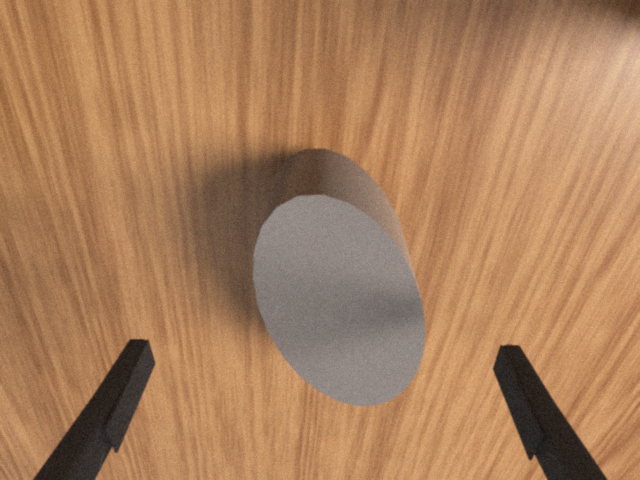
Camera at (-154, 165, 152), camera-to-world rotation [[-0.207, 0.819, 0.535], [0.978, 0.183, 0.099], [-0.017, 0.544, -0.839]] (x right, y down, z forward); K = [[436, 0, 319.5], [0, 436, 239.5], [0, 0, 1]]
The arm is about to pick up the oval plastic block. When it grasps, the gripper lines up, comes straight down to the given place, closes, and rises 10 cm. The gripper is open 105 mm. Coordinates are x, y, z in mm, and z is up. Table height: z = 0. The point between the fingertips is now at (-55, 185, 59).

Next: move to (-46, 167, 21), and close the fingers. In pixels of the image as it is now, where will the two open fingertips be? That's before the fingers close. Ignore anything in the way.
(137, 283) and (409, 287)

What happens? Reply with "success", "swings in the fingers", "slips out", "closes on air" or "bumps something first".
bumps something first
